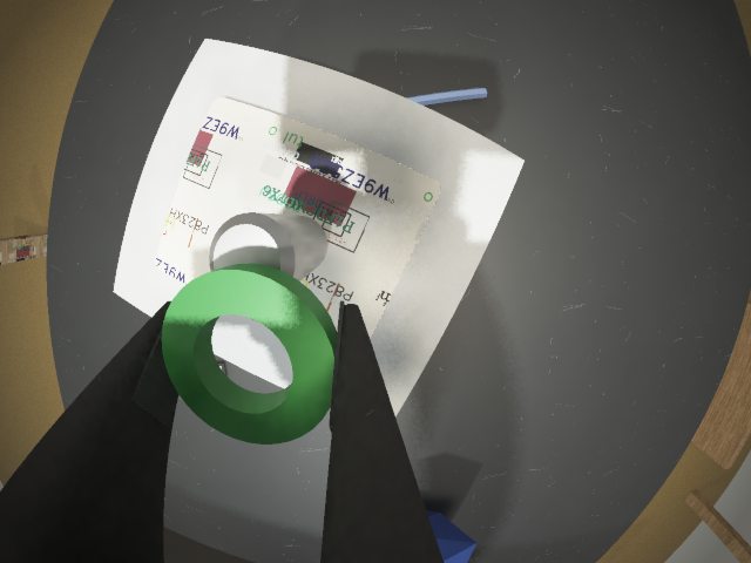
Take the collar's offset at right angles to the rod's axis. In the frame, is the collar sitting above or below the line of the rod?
Below
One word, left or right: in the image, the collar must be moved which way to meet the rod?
left
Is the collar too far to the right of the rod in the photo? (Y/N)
Y
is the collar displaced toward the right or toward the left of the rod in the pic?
toward the right
